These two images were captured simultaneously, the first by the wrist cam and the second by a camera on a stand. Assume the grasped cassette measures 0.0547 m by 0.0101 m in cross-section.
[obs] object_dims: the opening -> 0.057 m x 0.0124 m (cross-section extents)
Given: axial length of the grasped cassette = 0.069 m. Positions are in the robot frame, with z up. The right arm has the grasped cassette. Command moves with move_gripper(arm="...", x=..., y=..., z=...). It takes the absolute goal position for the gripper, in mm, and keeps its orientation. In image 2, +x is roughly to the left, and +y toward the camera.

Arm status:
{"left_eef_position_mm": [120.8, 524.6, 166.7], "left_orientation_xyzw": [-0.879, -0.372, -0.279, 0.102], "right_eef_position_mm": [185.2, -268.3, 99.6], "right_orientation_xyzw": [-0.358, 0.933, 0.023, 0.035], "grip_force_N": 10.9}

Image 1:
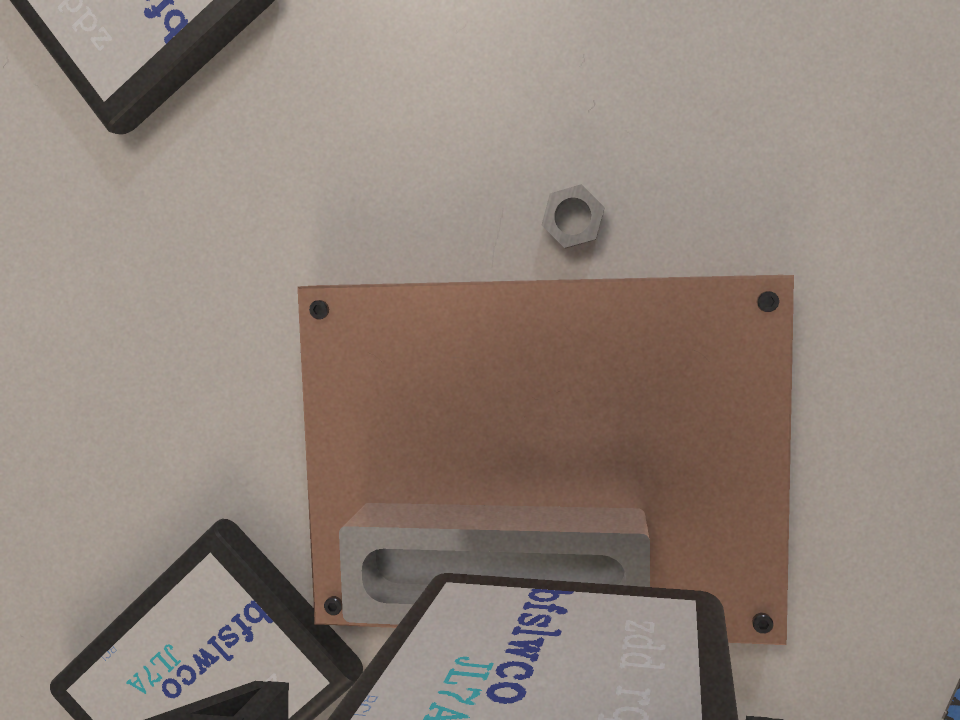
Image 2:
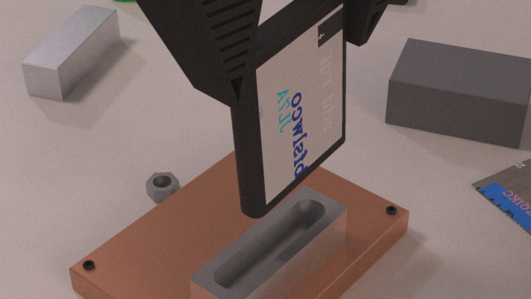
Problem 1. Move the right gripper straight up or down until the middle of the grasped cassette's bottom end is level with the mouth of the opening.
move_gripper(arm="right", x=185.2, y=-268.3, z=80.2)
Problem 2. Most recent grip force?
10.9 N
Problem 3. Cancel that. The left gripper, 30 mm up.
move_gripper(arm="left", x=120.8, y=524.6, z=196.7)
